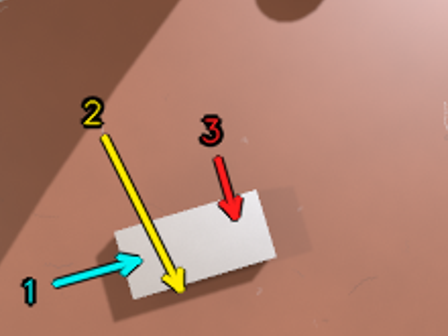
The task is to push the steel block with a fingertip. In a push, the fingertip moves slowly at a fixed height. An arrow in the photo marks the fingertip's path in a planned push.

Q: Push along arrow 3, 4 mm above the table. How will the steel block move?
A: It slides, and turns clockwise by about 25° (seen from above).
